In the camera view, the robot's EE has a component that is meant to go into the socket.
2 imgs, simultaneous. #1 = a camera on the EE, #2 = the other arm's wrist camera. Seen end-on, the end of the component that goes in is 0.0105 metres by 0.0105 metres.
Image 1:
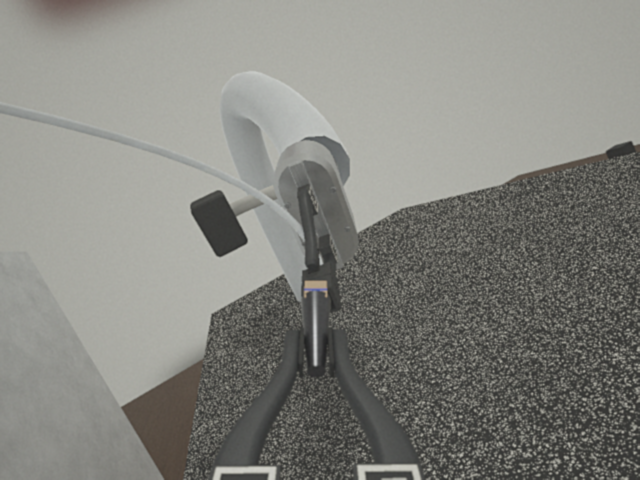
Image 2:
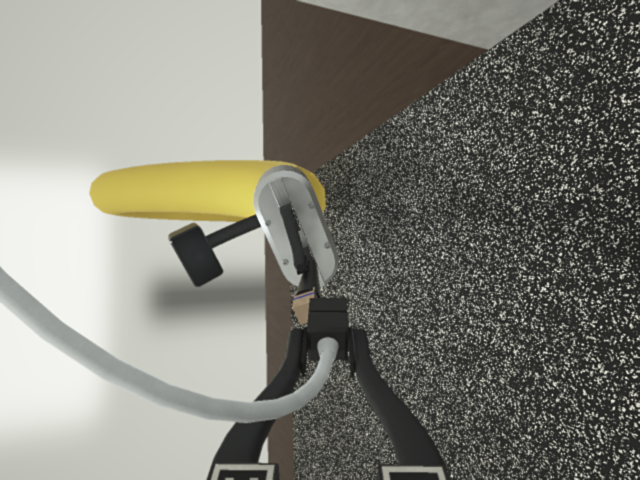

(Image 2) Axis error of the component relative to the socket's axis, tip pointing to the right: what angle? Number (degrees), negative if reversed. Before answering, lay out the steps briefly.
Tip at [306, 313]
50 mm back along its center line: [311, 266]
If it were straight, that would be at [311, 266]
The difference has a component of 0.0 px to the left
At about 1.7 px/mm, that's 0.0 / 1.7 = 0.0 mm
Its tail end leans asin(0.0 / 50) = 0° that way
Final answer: 0
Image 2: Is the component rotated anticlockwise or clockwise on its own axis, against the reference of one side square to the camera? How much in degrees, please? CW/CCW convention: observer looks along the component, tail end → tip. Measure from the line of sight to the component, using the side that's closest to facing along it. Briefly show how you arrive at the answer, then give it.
Across its tip, its midline runs from [296, 316] to [317, 310]
Square to the camera, that would run from [296, 312] to [317, 314]
So it's rolled about 26° clockwise
Final answer: clockwise, 26°
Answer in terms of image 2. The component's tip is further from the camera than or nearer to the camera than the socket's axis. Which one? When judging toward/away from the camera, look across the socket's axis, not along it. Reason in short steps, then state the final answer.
Image 2: tip at [306, 313], socket at [327, 312]
Image 1: tip at [315, 289], socket at [321, 303]
Let g be the gap along the axis, d the offset away from image 2's camera, and s the offset to the right in image 2
s ≈ -9.6 mm
In image 2 it looks -0.2 mm out along the axis: 0.54 g - 0.84 d - 0.04 s = -0.2
In image 1 it looks -2.7 mm across the axis (right is positive): 0.93 d + 0.37 s = -2.7
Solving: g = 0.3 mm, d = 0.9 mm
Final answer: further
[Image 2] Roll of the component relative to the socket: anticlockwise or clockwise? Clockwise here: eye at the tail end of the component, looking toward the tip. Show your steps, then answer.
Across its tip, its midline runs from [296, 316] to [317, 310]
Matched to the socket, that would run from [296, 313] to [317, 313]
So it's rolled about 20° clockwise
Final answer: clockwise
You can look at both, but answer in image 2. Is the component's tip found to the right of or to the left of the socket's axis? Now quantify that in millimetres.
left, 9.6 mm
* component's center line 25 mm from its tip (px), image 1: [315, 324]
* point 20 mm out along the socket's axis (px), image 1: [322, 331]
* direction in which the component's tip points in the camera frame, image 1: [-0.01, -0.49, 0.87]
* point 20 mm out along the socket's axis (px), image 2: [327, 291]
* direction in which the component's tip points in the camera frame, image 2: [-0.02, 0.37, -0.93]
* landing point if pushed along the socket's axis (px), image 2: [306, 313]
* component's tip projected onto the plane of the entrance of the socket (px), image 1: [315, 288]
